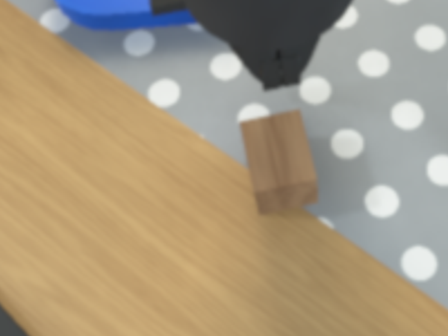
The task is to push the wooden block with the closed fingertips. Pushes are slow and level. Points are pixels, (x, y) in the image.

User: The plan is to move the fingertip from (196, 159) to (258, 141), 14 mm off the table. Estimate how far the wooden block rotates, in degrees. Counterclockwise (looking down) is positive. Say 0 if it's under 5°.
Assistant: -42
